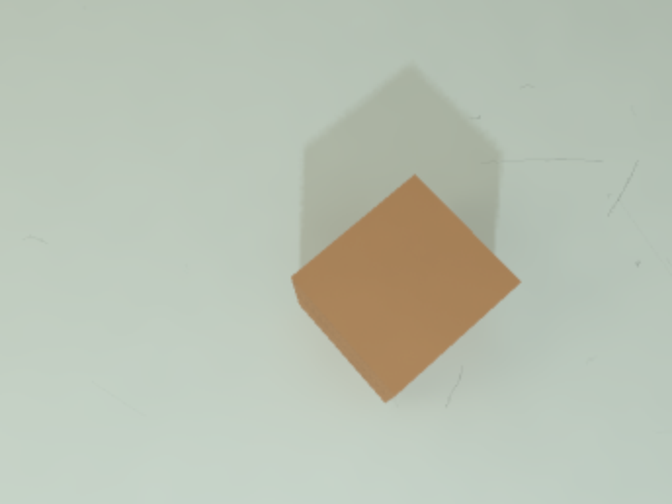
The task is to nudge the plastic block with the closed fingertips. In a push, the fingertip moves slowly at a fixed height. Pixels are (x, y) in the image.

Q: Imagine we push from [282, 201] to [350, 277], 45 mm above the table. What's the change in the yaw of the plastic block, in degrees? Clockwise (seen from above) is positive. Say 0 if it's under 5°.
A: -21
